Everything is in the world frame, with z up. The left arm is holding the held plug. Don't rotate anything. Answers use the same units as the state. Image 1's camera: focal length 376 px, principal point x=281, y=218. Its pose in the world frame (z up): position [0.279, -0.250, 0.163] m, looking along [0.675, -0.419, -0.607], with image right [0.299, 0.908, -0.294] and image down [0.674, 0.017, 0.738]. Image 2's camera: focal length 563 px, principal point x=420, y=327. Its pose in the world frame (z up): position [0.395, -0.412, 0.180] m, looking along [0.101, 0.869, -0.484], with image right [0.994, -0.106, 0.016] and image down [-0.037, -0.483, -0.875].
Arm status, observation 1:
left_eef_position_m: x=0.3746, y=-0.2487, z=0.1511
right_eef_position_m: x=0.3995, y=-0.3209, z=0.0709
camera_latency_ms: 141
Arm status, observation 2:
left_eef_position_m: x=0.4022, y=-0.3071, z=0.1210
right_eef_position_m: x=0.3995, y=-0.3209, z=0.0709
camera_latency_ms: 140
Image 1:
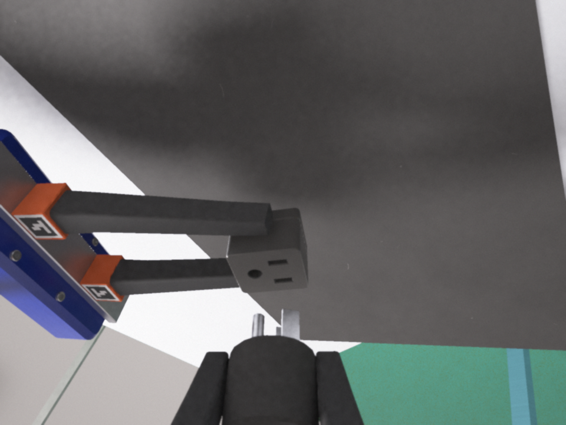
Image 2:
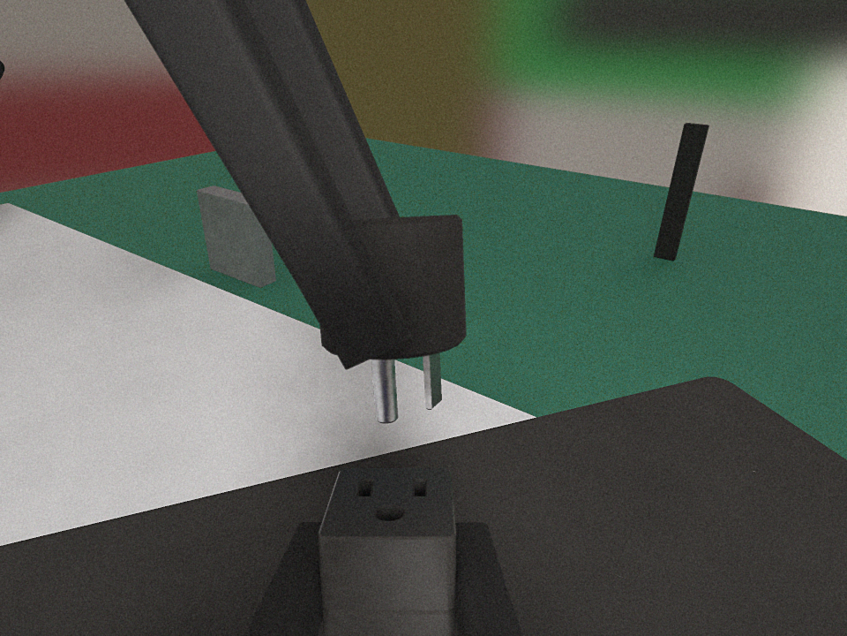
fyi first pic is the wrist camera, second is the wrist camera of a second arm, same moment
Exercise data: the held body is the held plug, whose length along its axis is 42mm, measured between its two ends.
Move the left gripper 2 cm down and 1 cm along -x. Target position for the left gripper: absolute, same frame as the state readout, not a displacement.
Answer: x=0.3922, y=-0.3071, z=0.1010

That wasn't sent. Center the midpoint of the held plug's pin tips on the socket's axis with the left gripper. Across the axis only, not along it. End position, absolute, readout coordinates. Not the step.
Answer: x=0.4000, y=-0.3092, z=0.1216

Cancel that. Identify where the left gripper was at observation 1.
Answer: x=0.3746, y=-0.2487, z=0.1511
